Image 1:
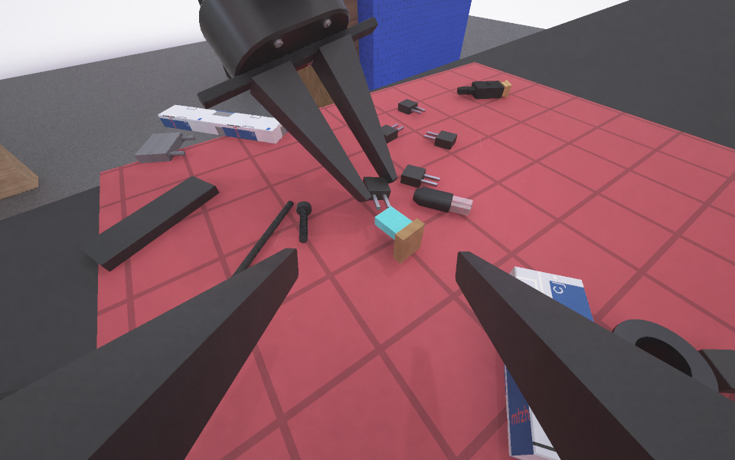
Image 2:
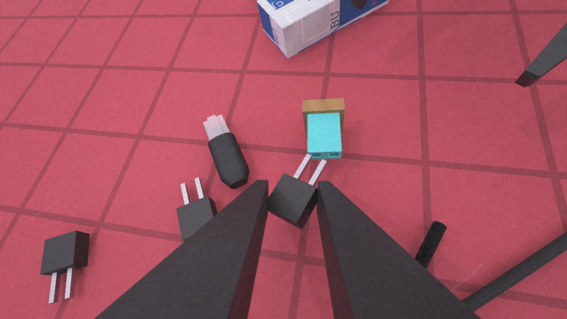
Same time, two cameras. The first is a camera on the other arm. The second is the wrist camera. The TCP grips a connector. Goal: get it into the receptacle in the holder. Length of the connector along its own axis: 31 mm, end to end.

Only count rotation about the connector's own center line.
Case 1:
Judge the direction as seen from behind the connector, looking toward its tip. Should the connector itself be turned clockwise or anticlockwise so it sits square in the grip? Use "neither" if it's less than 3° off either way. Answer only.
clockwise
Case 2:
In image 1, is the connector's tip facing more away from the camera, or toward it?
toward
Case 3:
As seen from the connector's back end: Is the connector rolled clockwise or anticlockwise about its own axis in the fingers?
anticlockwise
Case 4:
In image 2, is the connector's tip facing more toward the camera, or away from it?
away
